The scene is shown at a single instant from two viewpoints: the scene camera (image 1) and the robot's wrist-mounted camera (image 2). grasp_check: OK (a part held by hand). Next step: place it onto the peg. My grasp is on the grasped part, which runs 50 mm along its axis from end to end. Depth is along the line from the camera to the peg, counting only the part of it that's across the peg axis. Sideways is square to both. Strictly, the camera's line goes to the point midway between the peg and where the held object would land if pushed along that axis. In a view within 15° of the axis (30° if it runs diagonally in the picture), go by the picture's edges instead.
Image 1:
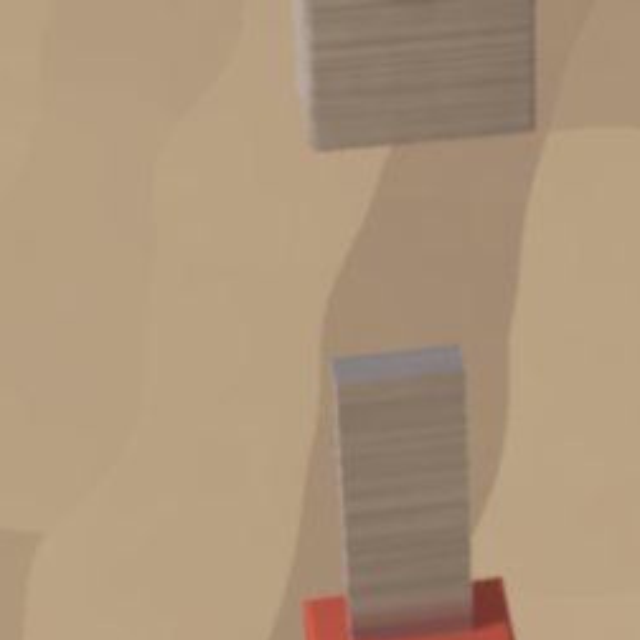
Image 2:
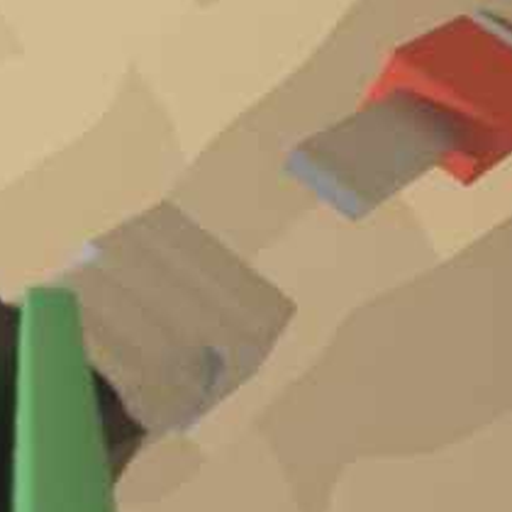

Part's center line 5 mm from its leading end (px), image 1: (414, 53)
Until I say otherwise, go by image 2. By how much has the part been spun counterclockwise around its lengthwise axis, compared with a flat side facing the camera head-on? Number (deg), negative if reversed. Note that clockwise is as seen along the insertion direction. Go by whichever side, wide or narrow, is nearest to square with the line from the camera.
21
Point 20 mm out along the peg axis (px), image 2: (239, 237)
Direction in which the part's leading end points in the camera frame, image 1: [-0.01, 0.71, 0.71]
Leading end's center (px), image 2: (209, 285)
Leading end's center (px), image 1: (415, 105)
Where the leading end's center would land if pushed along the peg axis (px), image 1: (426, 372)
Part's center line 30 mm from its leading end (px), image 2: (42, 396)
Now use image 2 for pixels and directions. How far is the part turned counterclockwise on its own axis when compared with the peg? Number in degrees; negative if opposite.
0
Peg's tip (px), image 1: (398, 364)
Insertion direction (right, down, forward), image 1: [0.00, 0.68, 0.73]
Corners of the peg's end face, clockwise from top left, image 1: (331, 358), (459, 343), (465, 370), (335, 384)
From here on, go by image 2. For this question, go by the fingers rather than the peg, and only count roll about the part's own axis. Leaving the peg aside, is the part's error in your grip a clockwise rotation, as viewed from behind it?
Yes
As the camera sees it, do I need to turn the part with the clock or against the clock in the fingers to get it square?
against
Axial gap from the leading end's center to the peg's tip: 28.4 mm
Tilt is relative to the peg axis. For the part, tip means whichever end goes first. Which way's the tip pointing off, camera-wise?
Away from the camera.
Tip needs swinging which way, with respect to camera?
Toward the camera.
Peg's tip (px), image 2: (323, 184)
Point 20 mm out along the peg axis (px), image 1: (389, 179)
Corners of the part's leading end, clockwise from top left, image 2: (164, 196), (300, 305), (255, 376), (125, 267)
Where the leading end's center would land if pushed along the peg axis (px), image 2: (332, 204)
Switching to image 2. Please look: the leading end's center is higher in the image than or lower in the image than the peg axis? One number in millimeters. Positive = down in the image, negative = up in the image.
2.5
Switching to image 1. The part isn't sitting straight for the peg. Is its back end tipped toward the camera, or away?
Away
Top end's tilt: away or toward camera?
away
